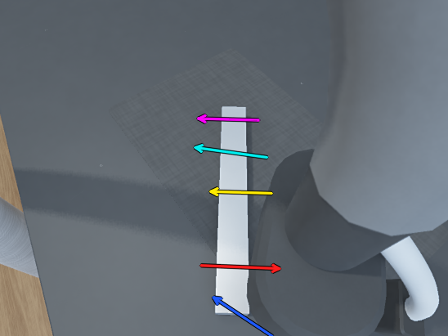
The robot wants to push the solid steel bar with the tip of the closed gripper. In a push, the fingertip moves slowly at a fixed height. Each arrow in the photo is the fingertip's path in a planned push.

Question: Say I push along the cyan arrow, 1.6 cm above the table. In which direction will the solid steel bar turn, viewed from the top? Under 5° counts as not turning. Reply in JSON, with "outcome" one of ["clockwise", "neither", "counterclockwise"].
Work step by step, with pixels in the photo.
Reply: The push goes from [266, 157] to [195, 147].
In the photo, it goes mostly left.
The center of mass is at [232, 194].
The push's line passes above the center of mass.
Pushing left, above the center of mass, turns it counterclockwise.
Answer: {"outcome": "counterclockwise"}
